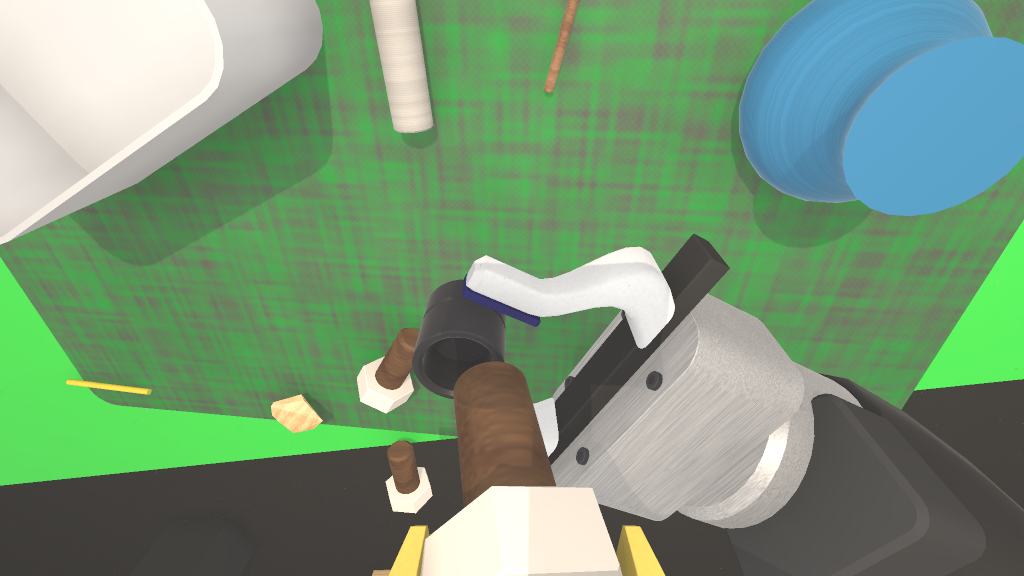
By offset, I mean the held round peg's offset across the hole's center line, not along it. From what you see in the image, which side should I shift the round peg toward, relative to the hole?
The left
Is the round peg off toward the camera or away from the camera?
away from the camera
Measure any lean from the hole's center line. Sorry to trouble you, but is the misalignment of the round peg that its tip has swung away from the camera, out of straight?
Yes
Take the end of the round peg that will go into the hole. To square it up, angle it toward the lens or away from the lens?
Toward the lens
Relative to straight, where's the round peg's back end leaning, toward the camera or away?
It's leaning toward the camera.
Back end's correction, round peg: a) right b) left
b
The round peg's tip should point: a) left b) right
b
